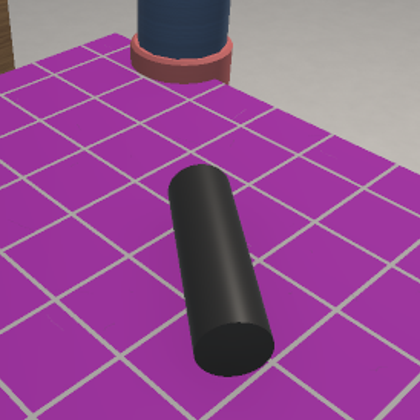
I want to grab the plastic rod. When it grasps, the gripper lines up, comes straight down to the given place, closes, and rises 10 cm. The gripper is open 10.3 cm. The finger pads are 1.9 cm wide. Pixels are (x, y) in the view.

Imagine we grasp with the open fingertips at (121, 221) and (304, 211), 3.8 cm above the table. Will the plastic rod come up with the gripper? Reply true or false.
false
